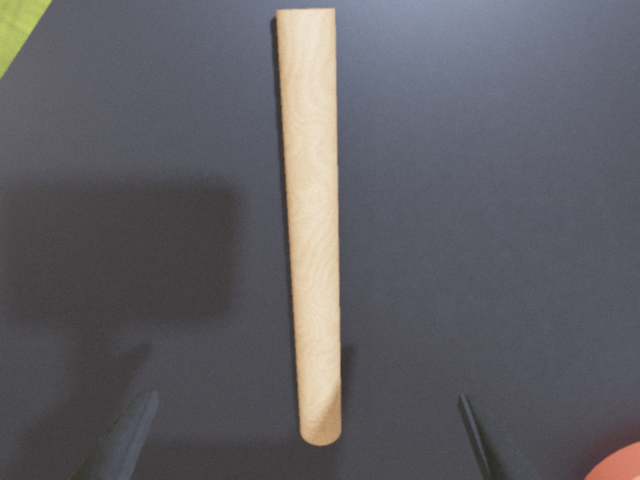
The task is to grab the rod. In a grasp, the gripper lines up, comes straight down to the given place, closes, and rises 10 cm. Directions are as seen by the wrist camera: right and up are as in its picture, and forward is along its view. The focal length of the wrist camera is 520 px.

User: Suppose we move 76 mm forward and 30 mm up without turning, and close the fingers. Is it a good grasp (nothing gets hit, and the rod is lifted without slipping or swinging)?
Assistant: No.

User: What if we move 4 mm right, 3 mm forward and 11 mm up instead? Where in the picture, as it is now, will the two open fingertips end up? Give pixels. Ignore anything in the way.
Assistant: (177, 349) and (471, 352)

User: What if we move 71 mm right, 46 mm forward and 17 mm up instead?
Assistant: (407, 304) and (627, 307)
